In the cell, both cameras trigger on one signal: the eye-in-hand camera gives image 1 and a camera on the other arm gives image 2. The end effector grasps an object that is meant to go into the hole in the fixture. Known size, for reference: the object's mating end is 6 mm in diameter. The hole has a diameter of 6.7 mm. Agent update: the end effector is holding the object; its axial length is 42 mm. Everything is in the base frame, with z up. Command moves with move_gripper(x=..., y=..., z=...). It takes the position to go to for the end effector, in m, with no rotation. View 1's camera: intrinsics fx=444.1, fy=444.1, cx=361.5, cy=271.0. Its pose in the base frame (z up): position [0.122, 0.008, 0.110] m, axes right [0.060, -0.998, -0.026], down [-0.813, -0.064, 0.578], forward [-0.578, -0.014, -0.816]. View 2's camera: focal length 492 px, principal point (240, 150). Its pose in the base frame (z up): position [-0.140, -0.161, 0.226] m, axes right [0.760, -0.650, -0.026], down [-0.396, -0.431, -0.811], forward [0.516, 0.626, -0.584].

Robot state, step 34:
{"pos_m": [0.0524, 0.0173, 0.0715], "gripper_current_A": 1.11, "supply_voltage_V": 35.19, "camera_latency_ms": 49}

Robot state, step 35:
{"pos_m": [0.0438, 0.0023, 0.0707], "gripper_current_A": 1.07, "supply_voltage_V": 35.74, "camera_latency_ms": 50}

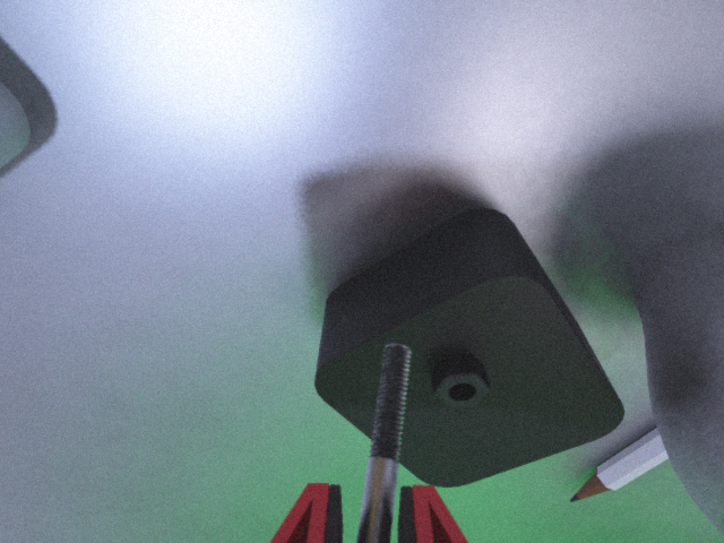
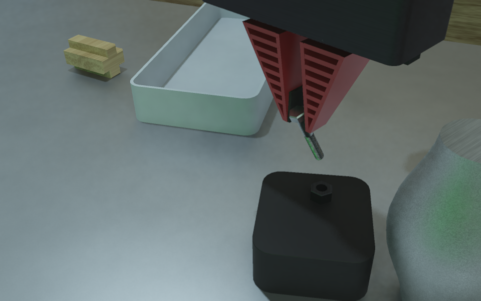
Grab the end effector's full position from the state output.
[0.0438, 0.0023, 0.0707]

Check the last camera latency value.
50 ms

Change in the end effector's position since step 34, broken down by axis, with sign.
[-0.0086, -0.0150, -0.0008]
